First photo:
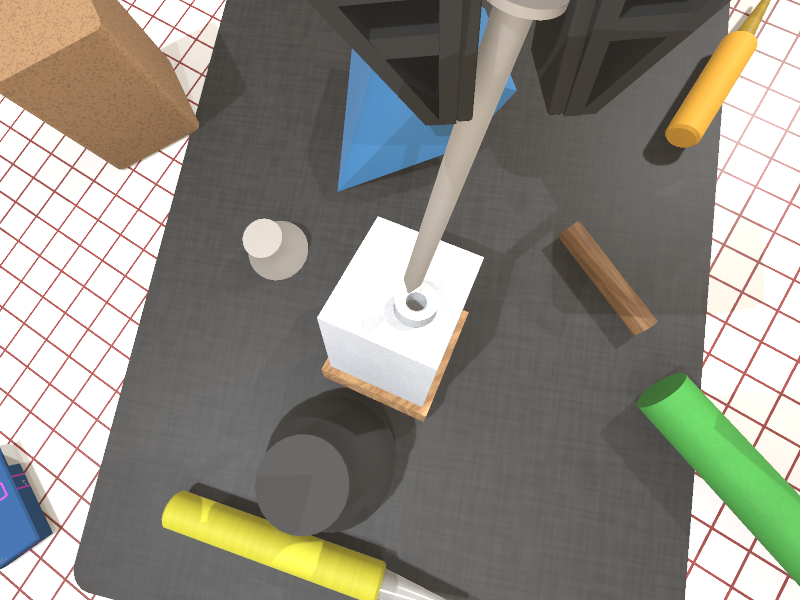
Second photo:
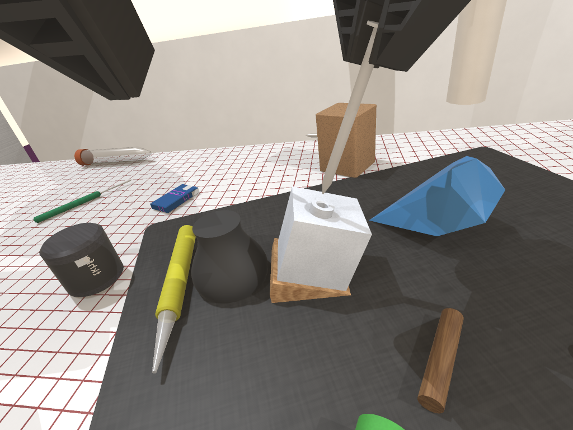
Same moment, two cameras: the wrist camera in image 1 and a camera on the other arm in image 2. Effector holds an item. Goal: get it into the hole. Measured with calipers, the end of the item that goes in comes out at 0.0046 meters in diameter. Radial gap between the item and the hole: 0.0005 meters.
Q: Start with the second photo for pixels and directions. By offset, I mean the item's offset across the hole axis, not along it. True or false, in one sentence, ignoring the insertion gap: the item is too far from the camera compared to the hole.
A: True, it is too far from the camera.
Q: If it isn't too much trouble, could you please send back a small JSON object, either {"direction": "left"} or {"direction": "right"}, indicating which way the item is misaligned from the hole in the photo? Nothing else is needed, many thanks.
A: {"direction": "left"}
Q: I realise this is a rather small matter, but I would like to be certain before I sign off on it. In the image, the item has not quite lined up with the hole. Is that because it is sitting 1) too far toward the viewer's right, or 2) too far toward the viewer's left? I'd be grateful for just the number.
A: 2
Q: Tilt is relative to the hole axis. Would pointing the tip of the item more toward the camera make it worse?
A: No
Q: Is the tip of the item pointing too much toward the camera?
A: No
